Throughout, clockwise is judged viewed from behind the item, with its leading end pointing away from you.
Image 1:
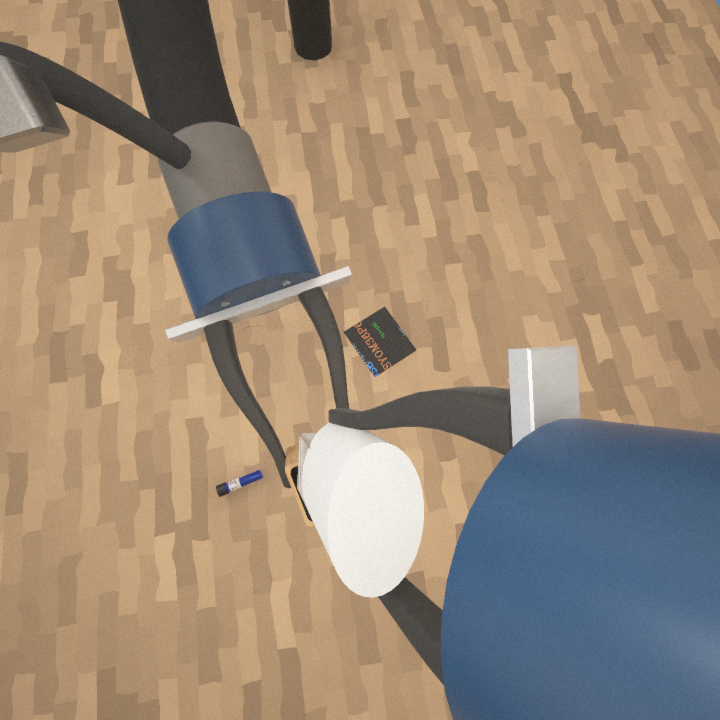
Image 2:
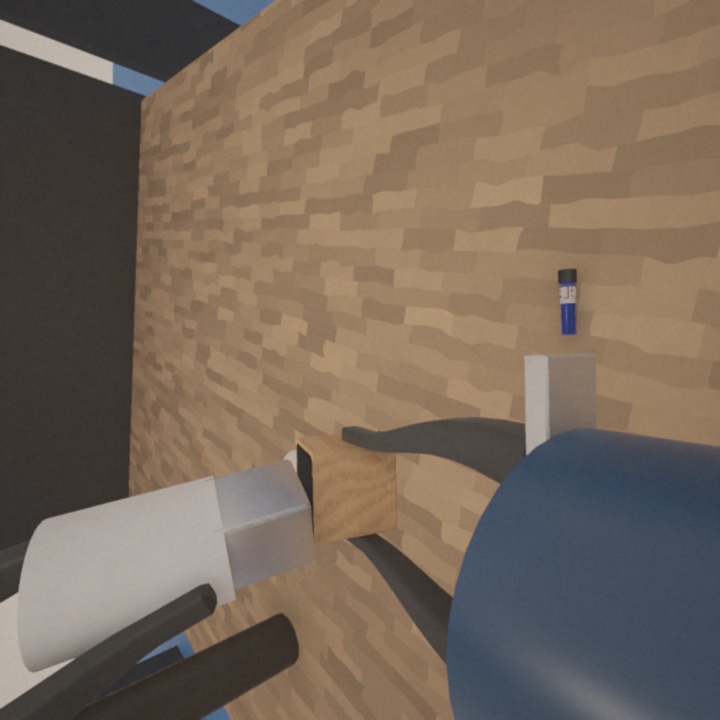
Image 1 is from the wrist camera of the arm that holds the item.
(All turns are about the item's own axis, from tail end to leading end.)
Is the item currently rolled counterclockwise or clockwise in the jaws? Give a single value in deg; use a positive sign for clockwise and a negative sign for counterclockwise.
6
